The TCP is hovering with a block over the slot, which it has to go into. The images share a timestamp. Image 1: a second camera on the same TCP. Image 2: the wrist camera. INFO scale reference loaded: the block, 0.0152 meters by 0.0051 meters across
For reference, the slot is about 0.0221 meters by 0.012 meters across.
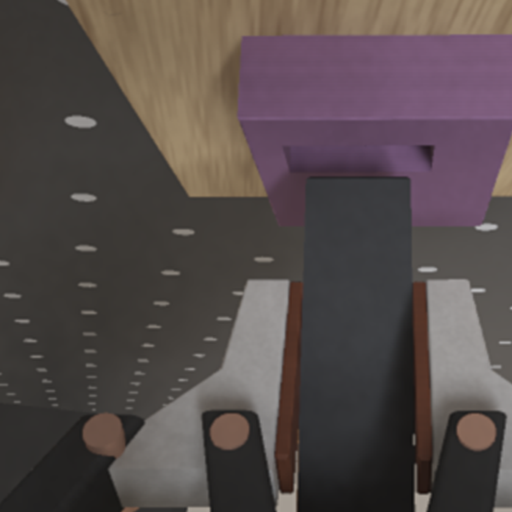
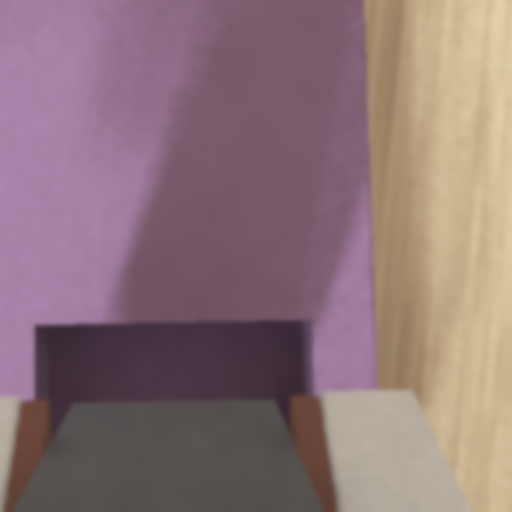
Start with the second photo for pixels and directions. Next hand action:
It's lined up and straight, so slide it straight in.
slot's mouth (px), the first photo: (359, 159)
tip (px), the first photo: (358, 180)
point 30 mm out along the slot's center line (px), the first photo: (357, 362)
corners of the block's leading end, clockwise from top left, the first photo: (310, 176), (406, 176), (406, 184), (312, 184)
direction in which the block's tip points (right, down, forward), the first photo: [0.00, -0.93, 0.36]
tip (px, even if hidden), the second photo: (174, 435)
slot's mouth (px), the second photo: (174, 400)
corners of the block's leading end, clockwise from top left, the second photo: (82, 410), (265, 406), (267, 460), (82, 463)
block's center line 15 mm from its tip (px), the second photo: (172, 470)
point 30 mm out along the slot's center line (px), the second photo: (170, 467)
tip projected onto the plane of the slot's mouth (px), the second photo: (174, 427)
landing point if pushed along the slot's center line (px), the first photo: (359, 154)
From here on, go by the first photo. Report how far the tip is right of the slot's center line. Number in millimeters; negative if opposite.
0
